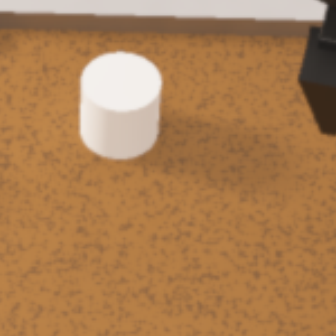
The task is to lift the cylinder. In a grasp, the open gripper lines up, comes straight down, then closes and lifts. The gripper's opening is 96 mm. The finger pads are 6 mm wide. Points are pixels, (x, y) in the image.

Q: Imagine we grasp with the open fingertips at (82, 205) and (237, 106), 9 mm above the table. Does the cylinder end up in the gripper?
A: No
